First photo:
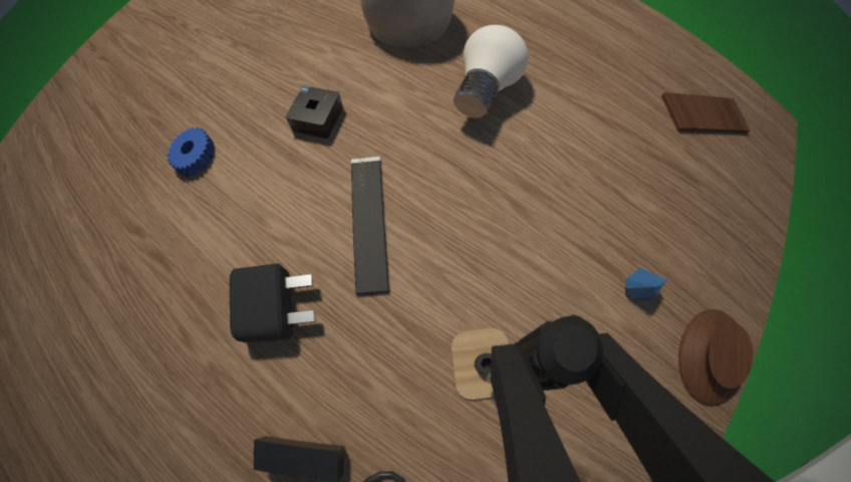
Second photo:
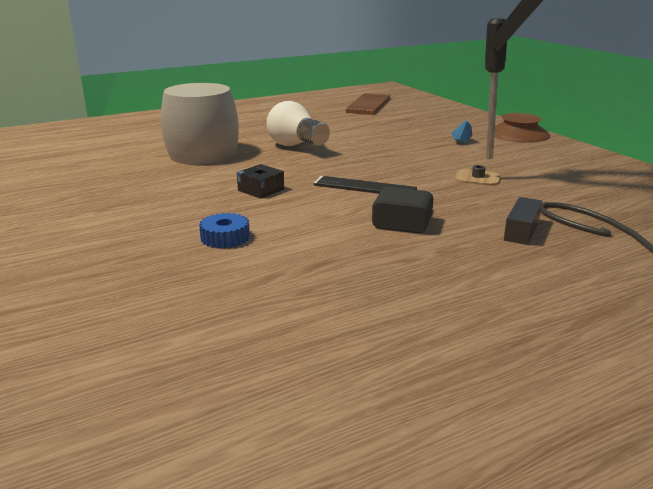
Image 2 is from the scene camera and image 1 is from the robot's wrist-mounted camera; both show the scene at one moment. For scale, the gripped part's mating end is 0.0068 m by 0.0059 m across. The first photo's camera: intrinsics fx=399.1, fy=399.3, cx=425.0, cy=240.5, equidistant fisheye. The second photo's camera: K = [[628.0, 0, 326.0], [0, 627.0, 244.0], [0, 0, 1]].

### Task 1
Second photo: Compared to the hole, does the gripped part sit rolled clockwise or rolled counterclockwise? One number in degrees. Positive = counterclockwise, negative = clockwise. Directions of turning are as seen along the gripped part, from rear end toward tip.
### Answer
-2
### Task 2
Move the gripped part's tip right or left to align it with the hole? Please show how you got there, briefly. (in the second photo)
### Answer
Tip at (489, 158), hole at (479, 166)
Gap along the axis ≈ 9.4 mm
Pushed straight in, it lands at (488, 167)
Its miss has a component of 9.2 px right
Scale that way ≈ 1.06 px/mm
Offset = 9.2 / 1.06 = 8.7 mm
=> left
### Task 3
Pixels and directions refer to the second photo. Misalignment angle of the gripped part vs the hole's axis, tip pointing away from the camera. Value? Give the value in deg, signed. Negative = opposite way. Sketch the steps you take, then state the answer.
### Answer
If it were straight, the gripped part would be seen about 72° from end-on
It's seen about 73° from end-on
Its rear end leans 73 - 72 = 1° away from the camera, so its tip points toward the camera
=> -1
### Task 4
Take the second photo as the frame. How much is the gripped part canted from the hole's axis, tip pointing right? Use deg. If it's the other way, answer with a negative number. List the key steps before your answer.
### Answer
Tip at (489, 158)
50 mm back along its center line: (492, 106)
If it were straight, that would be at (495, 107)
The difference has a component of 3.0 px left
At about 1.11 px/mm, that's 3.0 / 1.11 = 2.7 mm
Its rear end leans asin(2.7 / 50) = 3° that way, so its tip points right
=> 3
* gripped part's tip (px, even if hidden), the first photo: (491, 378)
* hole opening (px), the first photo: (486, 363)
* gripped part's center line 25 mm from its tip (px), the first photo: (500, 375)
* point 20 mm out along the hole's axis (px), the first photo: (492, 362)
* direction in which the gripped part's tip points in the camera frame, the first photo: [0.00, 0.38, 0.92]
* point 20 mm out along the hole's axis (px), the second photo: (481, 147)
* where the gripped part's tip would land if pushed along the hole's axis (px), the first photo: (489, 378)
